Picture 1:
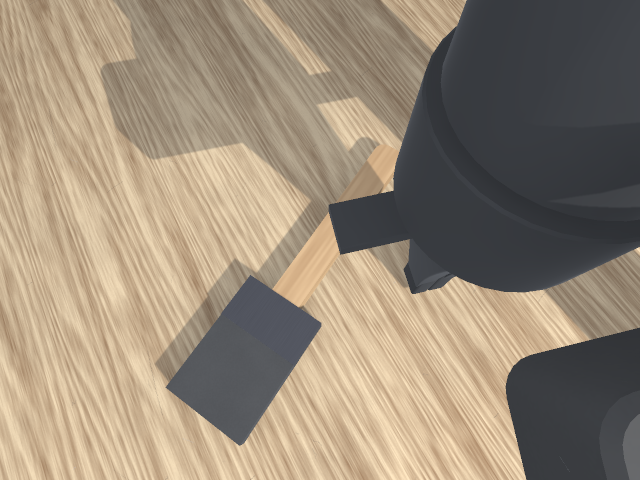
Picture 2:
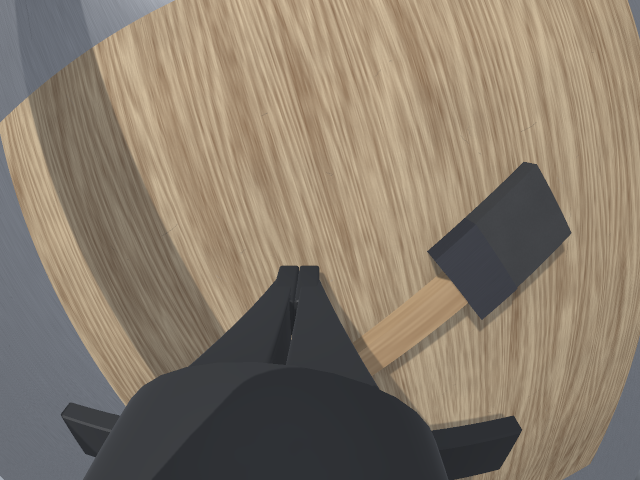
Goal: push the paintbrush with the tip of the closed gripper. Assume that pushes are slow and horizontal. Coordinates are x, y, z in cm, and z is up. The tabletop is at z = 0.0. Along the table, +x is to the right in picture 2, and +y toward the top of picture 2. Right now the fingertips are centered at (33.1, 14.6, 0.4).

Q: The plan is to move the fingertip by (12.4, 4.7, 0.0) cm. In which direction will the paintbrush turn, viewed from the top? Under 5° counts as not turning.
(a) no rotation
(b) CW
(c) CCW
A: b

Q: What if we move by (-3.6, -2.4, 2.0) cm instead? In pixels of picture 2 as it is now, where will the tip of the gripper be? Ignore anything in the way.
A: (225, 341)
